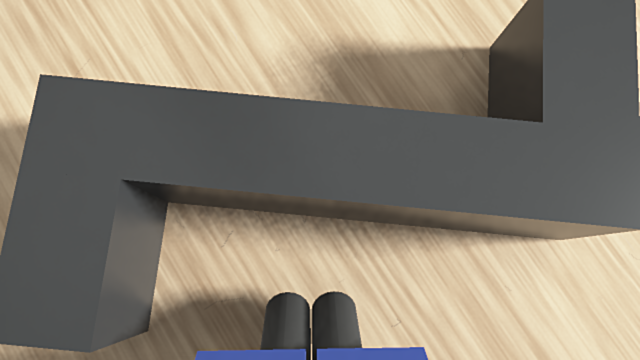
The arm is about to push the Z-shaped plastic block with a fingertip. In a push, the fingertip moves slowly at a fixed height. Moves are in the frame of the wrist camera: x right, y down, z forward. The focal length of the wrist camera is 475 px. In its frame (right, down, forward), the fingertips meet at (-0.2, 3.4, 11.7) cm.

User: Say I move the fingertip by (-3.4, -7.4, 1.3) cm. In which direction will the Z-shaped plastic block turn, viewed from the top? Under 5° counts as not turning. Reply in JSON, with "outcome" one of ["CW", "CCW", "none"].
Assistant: {"outcome": "CW"}

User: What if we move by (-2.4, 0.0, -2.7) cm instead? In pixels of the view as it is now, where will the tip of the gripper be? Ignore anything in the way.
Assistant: (180, 359)

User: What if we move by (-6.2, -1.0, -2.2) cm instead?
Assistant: (1, 300)

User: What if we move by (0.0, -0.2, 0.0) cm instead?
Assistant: (311, 312)

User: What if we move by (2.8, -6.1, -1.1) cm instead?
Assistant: (435, 60)
